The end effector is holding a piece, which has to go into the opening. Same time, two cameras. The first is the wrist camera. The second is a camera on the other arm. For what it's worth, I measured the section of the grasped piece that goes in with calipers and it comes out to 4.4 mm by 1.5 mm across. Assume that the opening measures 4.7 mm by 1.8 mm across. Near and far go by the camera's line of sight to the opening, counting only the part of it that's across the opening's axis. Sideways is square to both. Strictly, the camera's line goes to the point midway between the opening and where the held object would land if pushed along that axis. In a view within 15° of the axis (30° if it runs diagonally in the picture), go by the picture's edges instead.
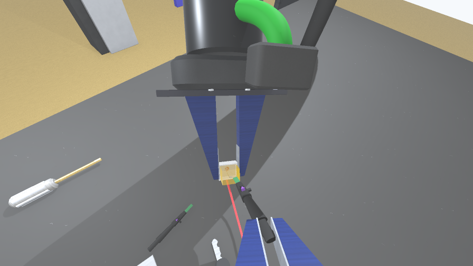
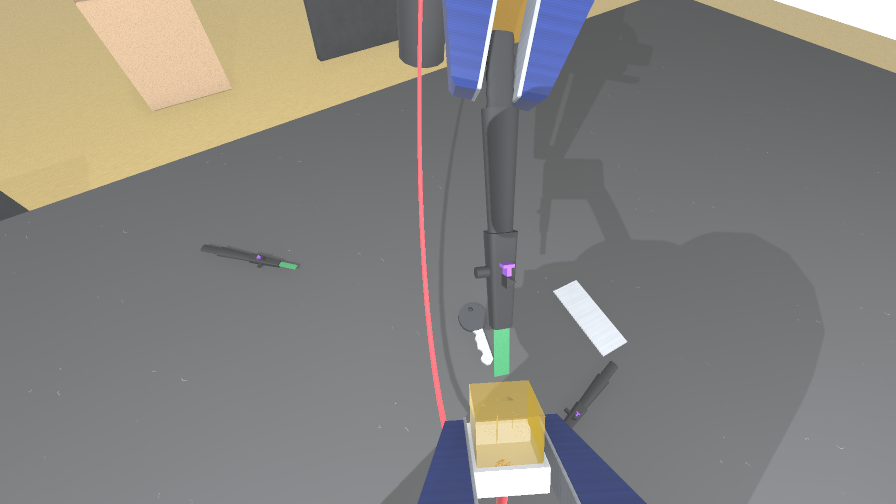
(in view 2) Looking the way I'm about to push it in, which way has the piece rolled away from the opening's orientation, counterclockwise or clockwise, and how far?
Counterclockwise, 13°.
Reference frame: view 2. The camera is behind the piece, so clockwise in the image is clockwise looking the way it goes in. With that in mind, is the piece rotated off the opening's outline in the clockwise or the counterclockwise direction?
It's rotated off in the counterclockwise direction.
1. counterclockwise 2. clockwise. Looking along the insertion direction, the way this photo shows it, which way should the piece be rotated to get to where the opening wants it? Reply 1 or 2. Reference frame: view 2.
2
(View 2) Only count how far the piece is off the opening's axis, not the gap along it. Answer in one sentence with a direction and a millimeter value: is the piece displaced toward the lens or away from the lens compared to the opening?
It is displaced 4 mm toward the lens.
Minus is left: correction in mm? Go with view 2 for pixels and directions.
1 mm
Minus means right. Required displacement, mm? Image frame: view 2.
-1 mm
